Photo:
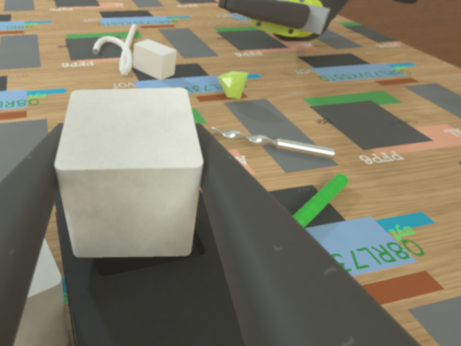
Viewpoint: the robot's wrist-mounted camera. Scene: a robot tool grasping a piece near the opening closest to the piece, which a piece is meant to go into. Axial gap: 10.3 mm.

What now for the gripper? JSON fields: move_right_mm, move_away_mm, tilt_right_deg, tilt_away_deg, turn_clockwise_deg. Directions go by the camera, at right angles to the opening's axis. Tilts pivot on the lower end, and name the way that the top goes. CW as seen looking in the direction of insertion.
{"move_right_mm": 3.4, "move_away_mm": 2.6, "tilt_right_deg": 4, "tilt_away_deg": 4, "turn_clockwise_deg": -15}
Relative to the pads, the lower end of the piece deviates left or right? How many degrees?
2° right
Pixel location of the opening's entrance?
x=138, y=222
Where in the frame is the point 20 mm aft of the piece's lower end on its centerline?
x=130, y=176
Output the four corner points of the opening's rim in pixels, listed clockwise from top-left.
x=79, y=195, x=169, y=180, x=208, y=254, x=98, y=277
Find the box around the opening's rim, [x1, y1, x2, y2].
[79, 180, 208, 277]
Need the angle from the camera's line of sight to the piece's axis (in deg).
40
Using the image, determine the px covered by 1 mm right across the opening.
2.2
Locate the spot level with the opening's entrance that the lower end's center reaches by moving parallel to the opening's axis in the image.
x=130, y=226
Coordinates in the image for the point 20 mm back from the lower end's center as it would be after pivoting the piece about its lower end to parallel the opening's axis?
x=134, y=174
